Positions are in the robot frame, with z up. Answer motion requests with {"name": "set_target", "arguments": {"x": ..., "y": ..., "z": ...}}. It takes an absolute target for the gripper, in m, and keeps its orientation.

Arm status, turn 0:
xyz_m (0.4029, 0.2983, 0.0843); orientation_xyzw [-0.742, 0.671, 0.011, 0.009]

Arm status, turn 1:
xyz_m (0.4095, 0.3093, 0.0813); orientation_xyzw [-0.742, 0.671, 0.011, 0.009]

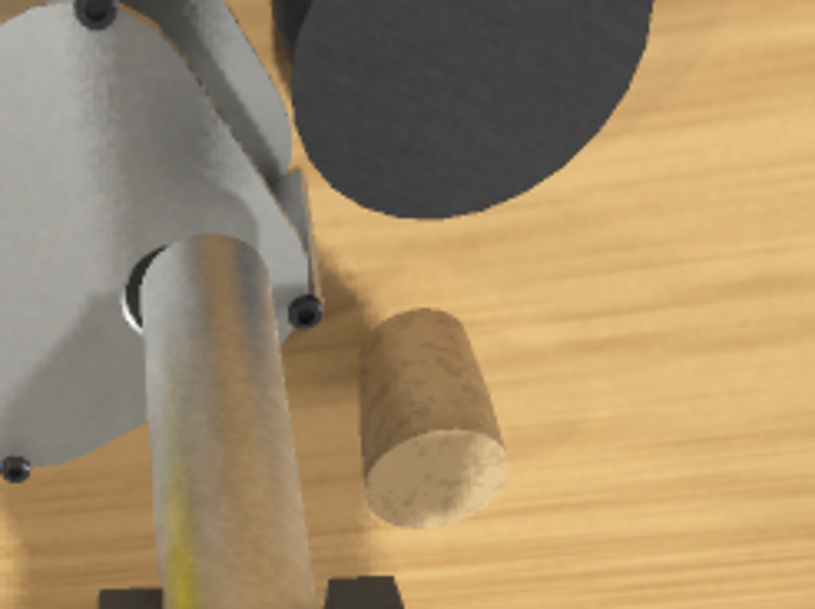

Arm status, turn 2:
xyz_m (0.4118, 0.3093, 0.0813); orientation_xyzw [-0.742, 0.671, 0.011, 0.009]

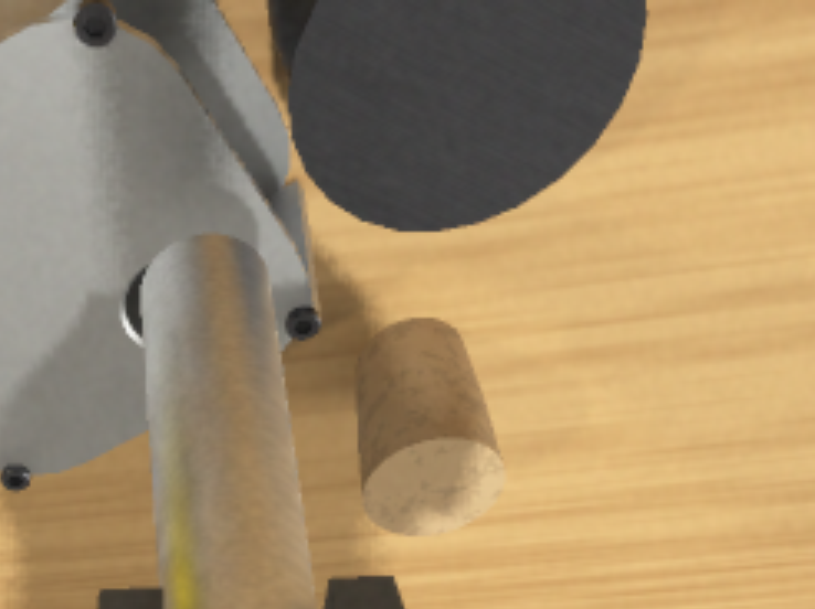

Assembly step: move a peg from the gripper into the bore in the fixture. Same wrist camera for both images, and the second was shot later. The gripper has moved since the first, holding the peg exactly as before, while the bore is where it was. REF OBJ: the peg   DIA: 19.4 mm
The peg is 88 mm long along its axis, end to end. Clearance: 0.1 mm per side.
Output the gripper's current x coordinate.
0.4118 m
